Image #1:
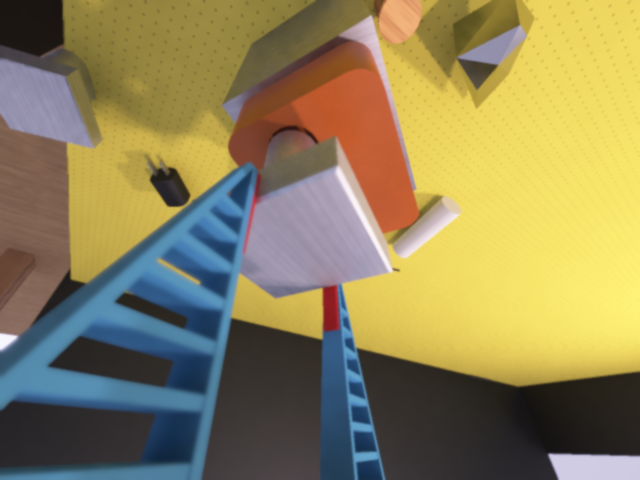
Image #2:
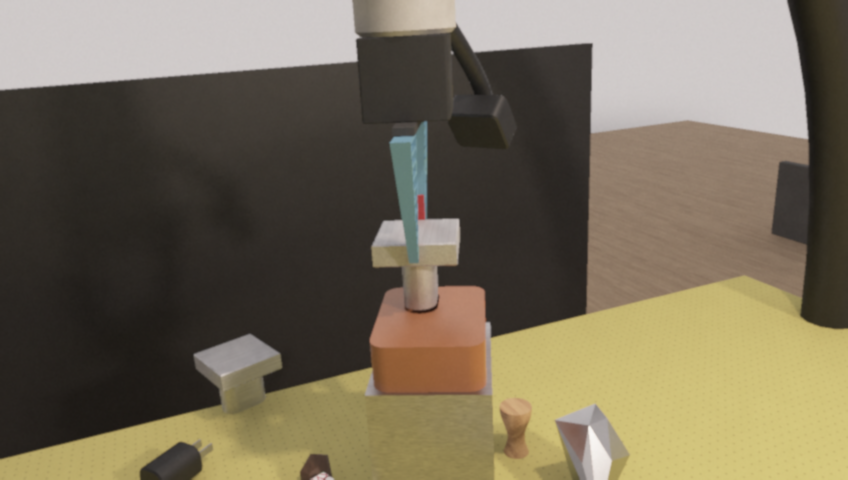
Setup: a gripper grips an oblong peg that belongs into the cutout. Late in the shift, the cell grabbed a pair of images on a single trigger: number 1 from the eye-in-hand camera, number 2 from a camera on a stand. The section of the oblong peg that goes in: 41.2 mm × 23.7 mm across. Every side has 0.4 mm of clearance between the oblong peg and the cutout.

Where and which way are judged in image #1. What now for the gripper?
It's lined up and straight, so slide it straight in.
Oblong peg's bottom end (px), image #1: (302, 167)
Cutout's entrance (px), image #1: (303, 164)
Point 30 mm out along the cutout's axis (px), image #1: (300, 206)
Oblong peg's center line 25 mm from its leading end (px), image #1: (299, 203)
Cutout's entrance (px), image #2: (422, 301)
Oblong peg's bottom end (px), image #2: (421, 298)
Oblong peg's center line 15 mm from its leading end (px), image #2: (420, 279)
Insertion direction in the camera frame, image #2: [0.05, 0.95, 0.31]
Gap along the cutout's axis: 2.8 mm
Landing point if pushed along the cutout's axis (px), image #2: (421, 301)
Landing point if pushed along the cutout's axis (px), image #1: (302, 164)
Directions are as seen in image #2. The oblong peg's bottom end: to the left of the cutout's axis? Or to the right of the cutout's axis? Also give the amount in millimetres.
0.4 mm left
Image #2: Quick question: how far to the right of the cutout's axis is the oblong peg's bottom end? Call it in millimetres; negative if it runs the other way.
-0.4
